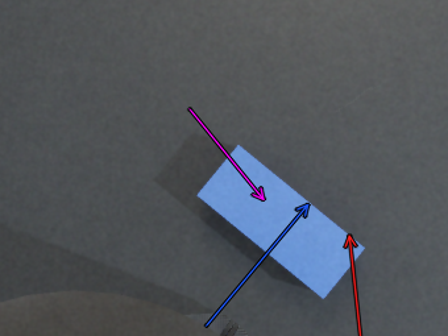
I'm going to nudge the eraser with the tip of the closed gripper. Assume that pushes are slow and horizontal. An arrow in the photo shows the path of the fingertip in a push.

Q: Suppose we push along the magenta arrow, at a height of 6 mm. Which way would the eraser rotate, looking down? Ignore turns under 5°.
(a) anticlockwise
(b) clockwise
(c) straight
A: c
